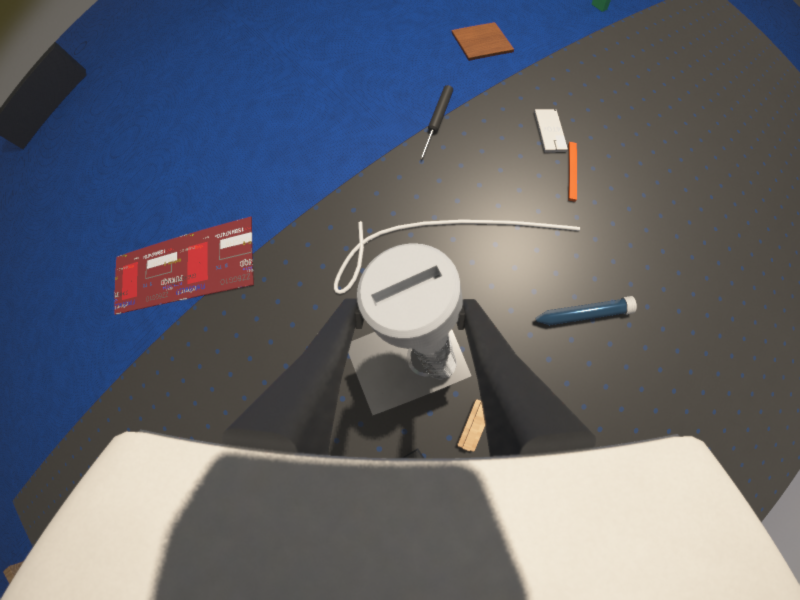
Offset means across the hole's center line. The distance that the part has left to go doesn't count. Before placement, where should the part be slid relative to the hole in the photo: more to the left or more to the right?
It should be slid more to the left.

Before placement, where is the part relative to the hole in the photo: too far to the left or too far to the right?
It's too far to the right.

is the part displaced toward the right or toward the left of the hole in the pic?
toward the right

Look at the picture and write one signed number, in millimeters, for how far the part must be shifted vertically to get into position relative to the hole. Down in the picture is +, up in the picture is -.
-5 mm

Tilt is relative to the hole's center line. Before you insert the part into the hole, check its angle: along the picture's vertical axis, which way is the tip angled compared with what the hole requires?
Down

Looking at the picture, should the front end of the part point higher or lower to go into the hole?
higher

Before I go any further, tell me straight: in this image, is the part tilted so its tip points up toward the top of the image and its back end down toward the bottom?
No

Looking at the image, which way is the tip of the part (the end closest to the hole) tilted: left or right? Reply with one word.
right
